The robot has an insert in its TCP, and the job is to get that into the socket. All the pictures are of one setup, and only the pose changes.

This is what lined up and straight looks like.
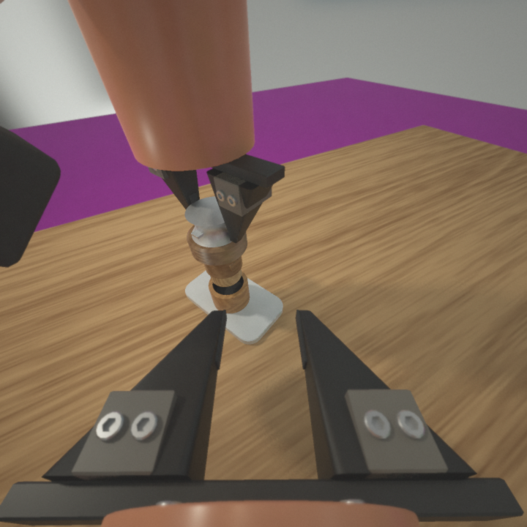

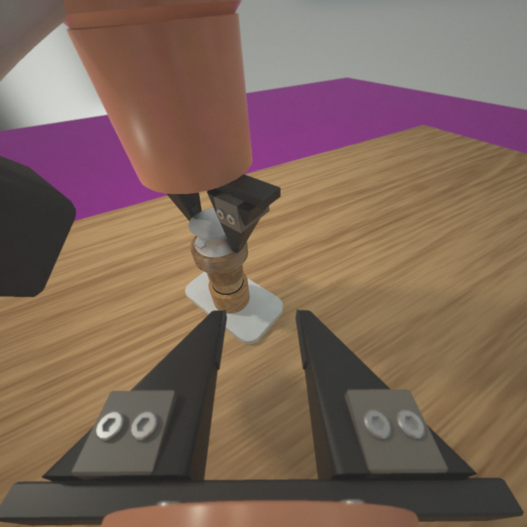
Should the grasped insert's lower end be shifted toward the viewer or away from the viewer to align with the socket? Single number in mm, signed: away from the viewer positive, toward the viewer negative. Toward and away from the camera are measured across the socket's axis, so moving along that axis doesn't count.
0.0
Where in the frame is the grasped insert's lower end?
[228, 282]
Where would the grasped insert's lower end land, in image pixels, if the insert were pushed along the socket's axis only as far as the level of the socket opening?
[228, 282]

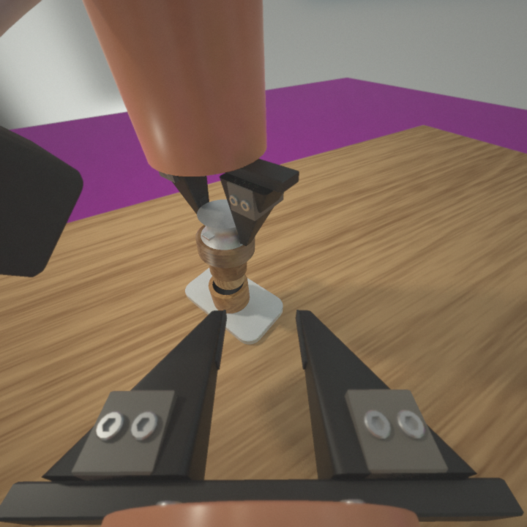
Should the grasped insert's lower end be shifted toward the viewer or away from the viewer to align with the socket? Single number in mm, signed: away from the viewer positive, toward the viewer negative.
2.9
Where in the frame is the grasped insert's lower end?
[229, 278]
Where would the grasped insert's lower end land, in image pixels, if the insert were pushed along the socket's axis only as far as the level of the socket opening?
[230, 284]

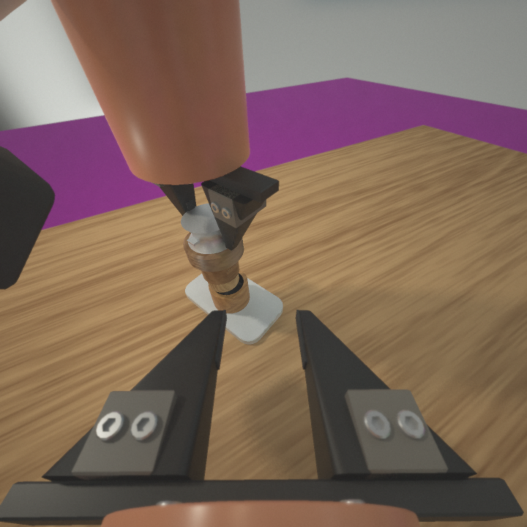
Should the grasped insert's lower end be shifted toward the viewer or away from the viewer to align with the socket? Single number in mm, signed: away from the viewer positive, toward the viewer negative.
2.2
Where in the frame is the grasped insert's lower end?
[223, 280]
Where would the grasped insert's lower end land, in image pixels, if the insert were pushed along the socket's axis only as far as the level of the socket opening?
[224, 285]

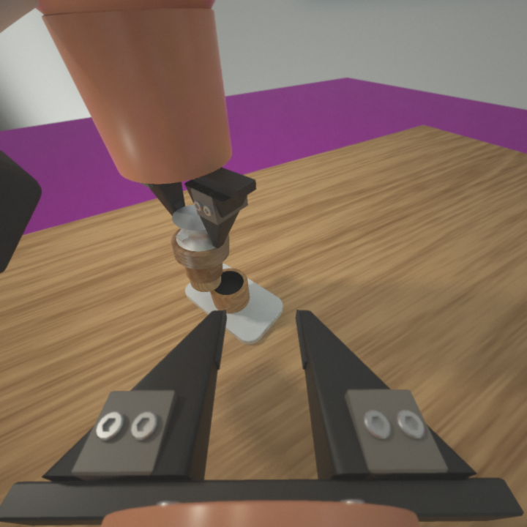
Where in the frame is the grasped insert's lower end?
[206, 281]
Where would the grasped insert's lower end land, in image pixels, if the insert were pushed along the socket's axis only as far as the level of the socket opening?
[206, 283]

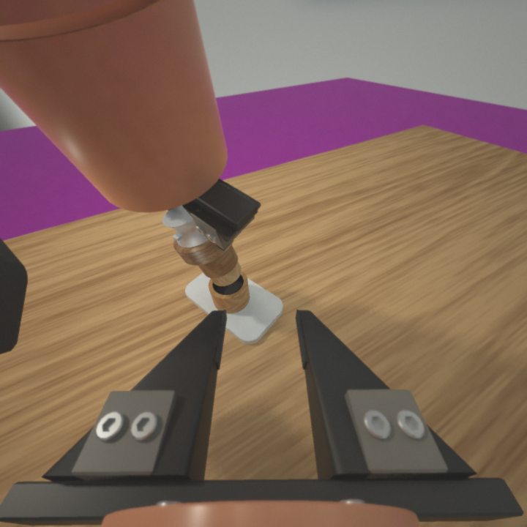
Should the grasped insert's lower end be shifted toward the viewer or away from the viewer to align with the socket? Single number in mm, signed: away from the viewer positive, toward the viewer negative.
2.3
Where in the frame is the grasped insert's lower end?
[227, 274]
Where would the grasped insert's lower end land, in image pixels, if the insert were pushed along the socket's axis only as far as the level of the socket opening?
[229, 284]

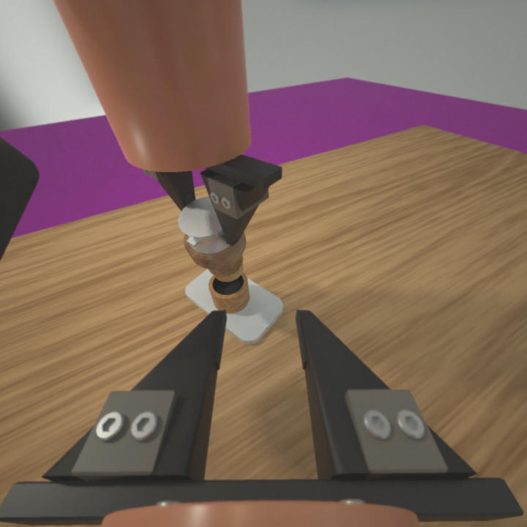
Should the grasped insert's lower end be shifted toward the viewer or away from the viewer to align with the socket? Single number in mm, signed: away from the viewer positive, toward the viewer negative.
-4.1
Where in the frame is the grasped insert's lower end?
[228, 269]
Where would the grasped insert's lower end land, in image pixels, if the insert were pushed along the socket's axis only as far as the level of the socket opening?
[230, 278]

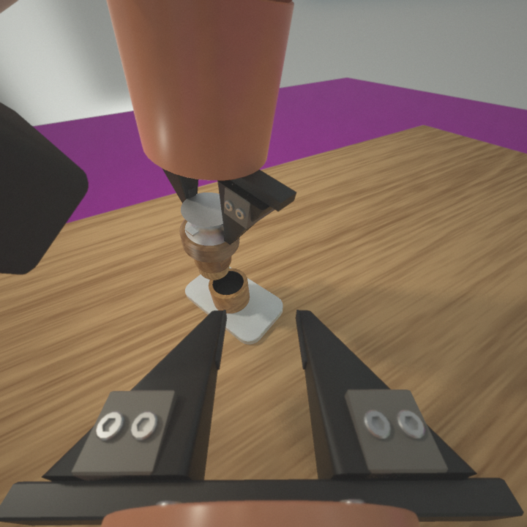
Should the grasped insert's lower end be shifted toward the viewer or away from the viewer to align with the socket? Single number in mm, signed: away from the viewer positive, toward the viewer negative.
-10.2
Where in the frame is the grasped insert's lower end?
[214, 268]
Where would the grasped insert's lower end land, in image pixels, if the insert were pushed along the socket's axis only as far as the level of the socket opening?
[216, 276]
